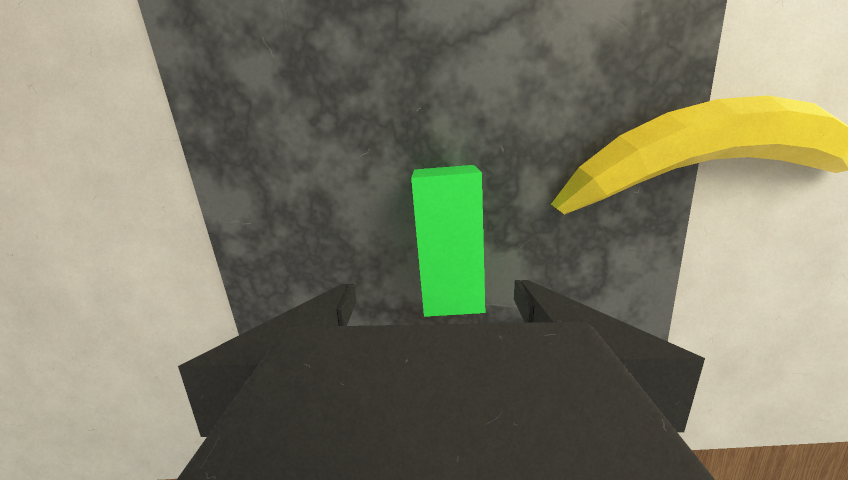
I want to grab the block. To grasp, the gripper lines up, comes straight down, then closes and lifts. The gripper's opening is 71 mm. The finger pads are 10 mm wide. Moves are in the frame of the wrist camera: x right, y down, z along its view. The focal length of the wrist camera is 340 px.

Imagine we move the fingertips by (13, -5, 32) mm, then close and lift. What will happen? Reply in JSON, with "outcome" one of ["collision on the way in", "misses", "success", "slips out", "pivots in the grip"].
{"outcome": "misses"}

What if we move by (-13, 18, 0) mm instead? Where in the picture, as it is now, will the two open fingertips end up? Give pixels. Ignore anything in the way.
(327, 332) and (485, 330)

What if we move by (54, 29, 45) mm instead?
(463, 330) and (586, 328)

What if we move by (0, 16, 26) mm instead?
(365, 316) and (500, 313)

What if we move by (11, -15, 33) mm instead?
(387, 255) and (517, 252)

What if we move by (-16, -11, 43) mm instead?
(341, 261) and (465, 258)

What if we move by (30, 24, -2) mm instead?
(421, 346) and (582, 343)

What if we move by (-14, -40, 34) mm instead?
(342, 211) and (471, 207)

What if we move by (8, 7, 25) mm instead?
(379, 299) and (516, 296)
